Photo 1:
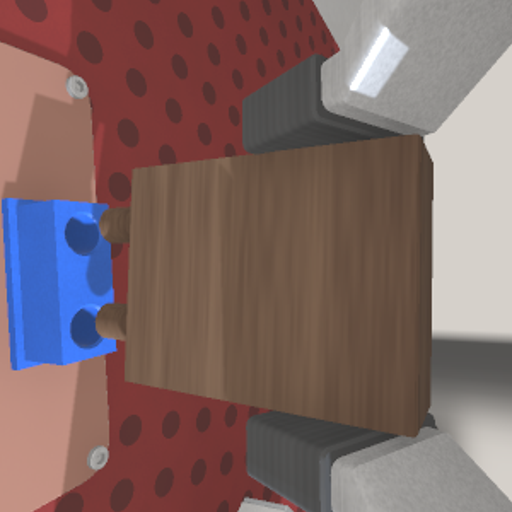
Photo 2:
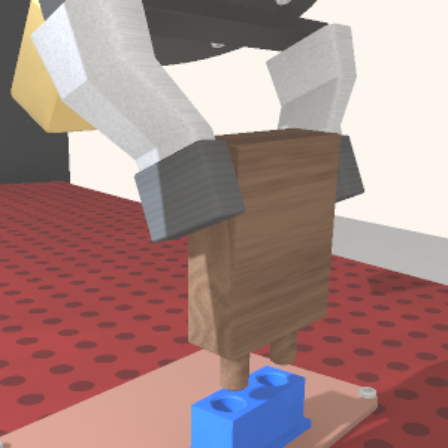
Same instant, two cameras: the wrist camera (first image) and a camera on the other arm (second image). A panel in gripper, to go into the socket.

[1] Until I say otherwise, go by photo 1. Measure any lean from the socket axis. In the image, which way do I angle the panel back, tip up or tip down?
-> Tip down
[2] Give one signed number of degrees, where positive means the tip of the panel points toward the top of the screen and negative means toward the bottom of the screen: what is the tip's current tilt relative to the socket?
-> 3
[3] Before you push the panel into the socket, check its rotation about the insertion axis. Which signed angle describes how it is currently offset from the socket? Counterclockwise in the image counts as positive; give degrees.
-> -4°
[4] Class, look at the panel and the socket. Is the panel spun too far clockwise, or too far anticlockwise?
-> clockwise
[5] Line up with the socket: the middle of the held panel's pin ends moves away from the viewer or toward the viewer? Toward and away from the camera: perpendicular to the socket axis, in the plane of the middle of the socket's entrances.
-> Toward
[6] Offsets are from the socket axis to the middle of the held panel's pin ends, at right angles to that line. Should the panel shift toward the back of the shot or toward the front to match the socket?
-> Toward the front
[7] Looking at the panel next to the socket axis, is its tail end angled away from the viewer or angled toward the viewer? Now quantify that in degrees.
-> 3° away
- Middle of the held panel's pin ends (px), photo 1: (109,272)
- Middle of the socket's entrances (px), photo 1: (87,280)
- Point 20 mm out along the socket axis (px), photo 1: (145,278)
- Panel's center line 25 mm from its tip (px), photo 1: (193,275)
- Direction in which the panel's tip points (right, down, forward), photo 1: [-0.88, -0.01, 0.48]
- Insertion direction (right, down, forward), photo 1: [-0.85, 0.05, 0.52]
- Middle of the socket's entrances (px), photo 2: (251,390)
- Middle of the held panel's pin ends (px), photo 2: (259,371)
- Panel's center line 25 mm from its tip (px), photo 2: (262,295)
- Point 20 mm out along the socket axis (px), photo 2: (253,329)
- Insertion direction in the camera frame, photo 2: [-0.03, 0.97, 0.25]
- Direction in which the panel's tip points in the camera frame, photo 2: [-0.04, 0.95, 0.32]
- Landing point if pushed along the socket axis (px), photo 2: (258,390)
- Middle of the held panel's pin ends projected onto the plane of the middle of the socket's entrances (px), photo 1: (92,273)
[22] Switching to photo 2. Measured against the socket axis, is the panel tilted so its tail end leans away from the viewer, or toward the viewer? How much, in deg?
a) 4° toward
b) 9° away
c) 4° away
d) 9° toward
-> a
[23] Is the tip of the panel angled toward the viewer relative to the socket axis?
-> No
